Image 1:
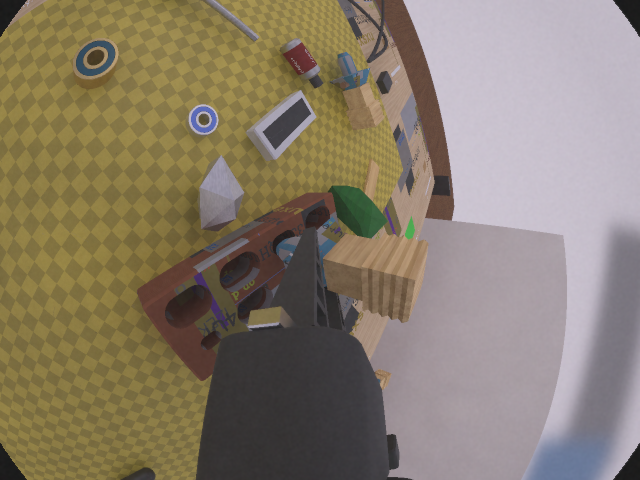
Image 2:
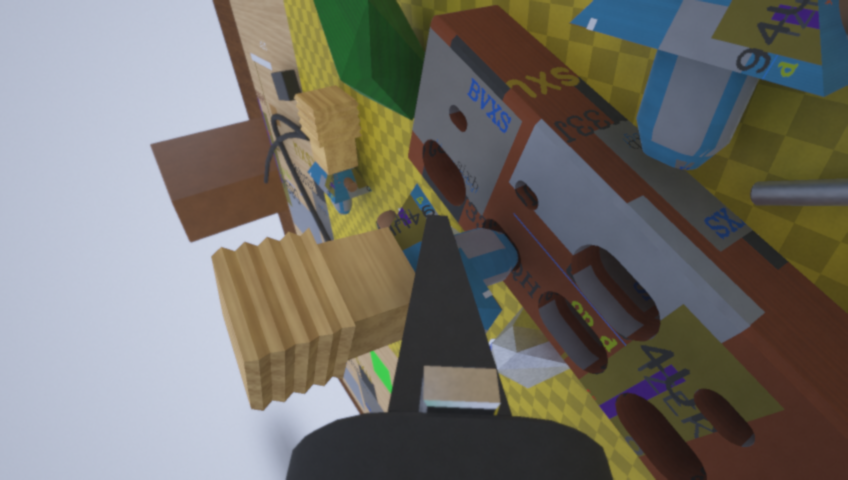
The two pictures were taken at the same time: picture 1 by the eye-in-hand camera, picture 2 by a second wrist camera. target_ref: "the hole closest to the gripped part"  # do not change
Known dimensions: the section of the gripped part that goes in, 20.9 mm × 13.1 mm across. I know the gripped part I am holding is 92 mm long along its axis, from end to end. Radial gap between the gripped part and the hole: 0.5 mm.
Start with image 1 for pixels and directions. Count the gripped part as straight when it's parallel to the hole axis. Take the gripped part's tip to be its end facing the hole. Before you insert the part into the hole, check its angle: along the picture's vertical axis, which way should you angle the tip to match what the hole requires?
Down
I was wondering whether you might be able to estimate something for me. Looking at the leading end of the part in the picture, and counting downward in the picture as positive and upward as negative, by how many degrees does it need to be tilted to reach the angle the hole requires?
+2°
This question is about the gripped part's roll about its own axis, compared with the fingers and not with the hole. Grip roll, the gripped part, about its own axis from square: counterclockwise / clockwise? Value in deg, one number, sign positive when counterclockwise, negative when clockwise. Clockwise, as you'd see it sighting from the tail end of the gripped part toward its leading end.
-12
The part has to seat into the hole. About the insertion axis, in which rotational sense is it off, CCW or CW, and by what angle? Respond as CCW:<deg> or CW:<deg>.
CCW:3
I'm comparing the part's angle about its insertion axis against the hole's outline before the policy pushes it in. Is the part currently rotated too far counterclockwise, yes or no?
Yes.
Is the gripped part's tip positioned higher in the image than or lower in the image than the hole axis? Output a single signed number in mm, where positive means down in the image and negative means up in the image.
3
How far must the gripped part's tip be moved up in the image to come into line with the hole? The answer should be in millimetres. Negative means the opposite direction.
3
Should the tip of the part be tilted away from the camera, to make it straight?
Yes
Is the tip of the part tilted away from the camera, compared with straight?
No
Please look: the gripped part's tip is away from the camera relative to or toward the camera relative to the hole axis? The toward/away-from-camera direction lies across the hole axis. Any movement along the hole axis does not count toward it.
toward
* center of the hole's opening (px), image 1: (284, 242)
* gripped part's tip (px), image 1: (282, 247)
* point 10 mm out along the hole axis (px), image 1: (294, 244)
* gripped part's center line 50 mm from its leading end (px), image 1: (348, 264)
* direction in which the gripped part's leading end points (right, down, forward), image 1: [-0.83, -0.18, 0.52]
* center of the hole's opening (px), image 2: (500, 244)
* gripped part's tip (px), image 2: (505, 249)
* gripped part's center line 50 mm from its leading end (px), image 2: (378, 289)
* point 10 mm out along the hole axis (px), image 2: (479, 255)
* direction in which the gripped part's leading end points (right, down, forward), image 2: [0.85, -0.23, 0.48]
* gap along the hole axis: 1 mm
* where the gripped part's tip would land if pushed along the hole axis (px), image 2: (507, 248)
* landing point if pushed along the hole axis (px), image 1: (281, 246)
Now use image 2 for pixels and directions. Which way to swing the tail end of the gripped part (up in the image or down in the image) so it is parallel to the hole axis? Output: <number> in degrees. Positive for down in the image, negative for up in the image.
7
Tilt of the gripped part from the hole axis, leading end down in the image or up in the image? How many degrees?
down, 7°
